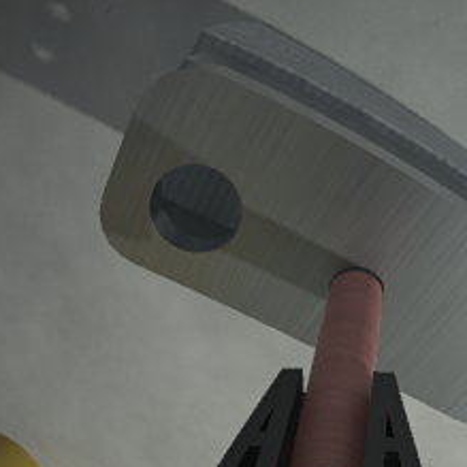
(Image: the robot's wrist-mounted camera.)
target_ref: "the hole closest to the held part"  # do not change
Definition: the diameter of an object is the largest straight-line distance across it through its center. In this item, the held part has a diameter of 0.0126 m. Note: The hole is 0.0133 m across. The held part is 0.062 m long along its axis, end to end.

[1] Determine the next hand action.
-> It's lined up and straight, so slide it straight in.
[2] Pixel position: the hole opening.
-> [356, 290]
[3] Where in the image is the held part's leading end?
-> [356, 294]
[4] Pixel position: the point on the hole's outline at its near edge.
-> [360, 267]
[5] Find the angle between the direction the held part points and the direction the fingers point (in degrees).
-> 0°
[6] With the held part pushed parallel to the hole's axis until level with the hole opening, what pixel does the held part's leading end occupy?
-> [356, 291]
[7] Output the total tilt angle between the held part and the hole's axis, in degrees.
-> 0°
